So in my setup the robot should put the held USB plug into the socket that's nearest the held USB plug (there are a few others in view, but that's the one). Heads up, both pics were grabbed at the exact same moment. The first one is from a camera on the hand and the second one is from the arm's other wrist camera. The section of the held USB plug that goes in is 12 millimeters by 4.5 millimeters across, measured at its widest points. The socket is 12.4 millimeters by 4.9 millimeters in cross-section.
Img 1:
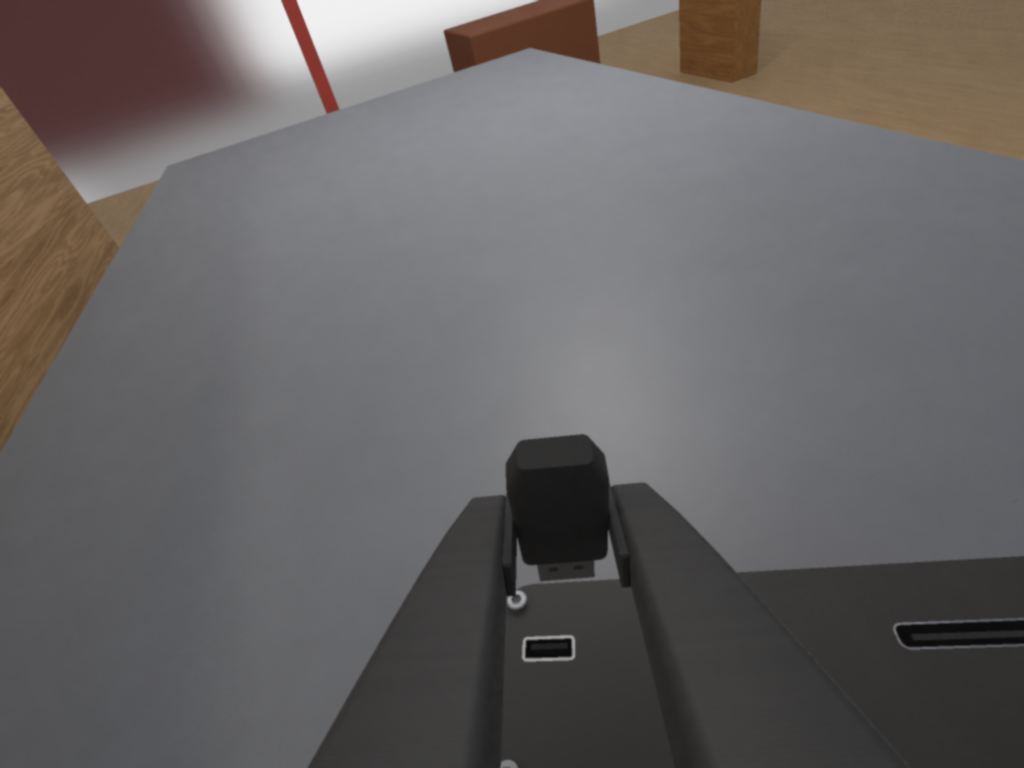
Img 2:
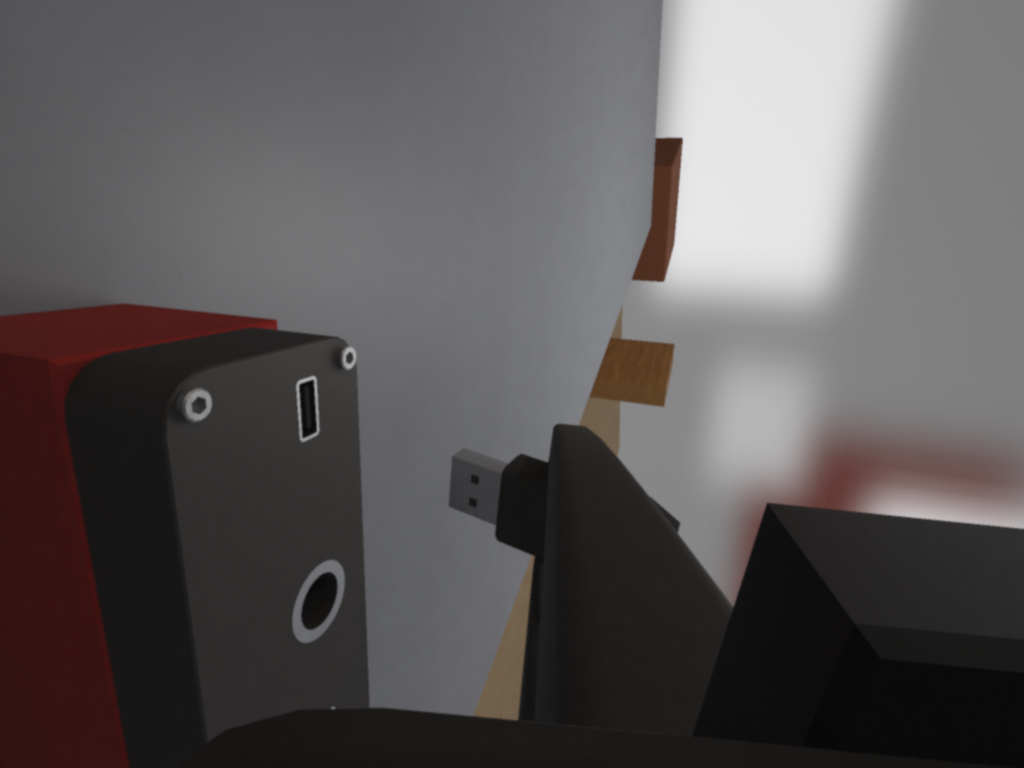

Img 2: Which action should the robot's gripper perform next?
Tilt the held USB plug's rear end 8° toward the top of the picture and 3° further from the camera, pivoting on its leading end. Roll it 4° clockwise, as seen from its rear end. Shift the held USB plug 8.5 mm toward the top of the picture and 5.5 mm nearer to the camera. Then slide it straight in.
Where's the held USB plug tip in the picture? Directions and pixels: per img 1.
(566, 569)
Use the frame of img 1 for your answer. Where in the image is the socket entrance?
(548, 648)
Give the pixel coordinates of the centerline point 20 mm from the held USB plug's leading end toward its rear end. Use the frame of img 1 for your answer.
(561, 525)
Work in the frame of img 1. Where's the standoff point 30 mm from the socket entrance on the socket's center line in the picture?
(525, 589)
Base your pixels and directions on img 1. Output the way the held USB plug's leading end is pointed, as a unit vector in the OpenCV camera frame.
[0.12, 0.68, 0.73]
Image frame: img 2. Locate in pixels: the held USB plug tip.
(455, 477)
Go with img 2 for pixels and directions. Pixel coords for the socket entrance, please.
(308, 408)
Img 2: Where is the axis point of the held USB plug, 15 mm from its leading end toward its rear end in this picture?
(521, 501)
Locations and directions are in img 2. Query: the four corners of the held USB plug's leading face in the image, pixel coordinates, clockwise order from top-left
(451, 455), (463, 446), (459, 496), (447, 507)
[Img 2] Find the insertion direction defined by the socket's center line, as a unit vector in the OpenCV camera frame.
[-0.94, -0.12, 0.32]
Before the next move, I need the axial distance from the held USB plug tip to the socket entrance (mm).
34.8
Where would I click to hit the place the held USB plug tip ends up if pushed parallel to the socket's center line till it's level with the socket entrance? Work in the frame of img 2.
(315, 449)
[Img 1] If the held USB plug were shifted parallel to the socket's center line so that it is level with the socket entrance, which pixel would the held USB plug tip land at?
(586, 641)
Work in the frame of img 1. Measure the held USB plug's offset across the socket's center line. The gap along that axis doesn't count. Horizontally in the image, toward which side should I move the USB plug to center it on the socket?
The left.
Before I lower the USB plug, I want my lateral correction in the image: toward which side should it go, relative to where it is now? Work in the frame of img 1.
The left.
